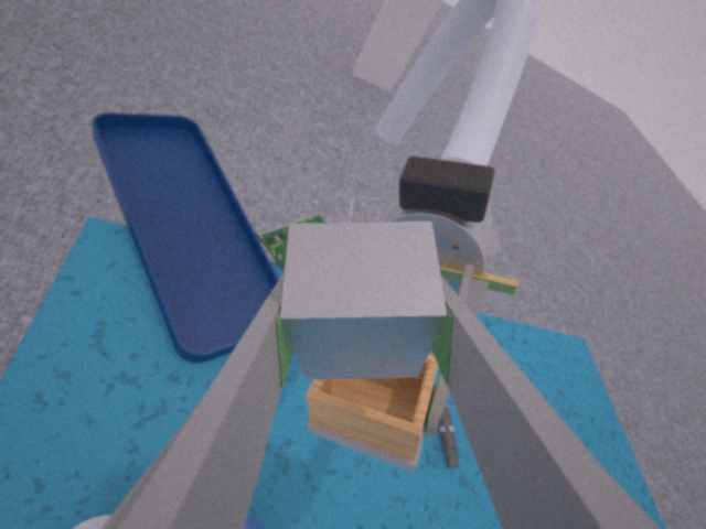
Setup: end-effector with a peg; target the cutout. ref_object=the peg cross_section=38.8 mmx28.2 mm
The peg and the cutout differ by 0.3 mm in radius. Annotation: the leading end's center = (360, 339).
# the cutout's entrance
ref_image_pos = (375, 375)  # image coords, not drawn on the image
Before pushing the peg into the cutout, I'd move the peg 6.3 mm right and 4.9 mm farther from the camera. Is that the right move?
No. Swing the peg's tail end 15° farther from the camera, pivoting on its leading end. Roll it 21° clockwise, as seen from its tail end. Then make that move, and push it straight in.
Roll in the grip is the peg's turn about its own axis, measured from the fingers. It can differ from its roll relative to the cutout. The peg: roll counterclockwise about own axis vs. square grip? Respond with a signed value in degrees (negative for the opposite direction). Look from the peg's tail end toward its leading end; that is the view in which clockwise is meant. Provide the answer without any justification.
0
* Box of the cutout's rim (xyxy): [319, 337, 428, 421]
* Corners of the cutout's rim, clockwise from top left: (345, 337), (428, 362), (412, 421), (319, 389)
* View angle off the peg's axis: 21°
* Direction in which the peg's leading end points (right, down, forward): [0.00, 0.53, 0.85]
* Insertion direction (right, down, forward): [0.00, 0.74, 0.67]
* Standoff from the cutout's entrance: 31.1 mm
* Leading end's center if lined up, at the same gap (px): (378, 329)
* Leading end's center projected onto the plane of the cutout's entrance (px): (360, 385)
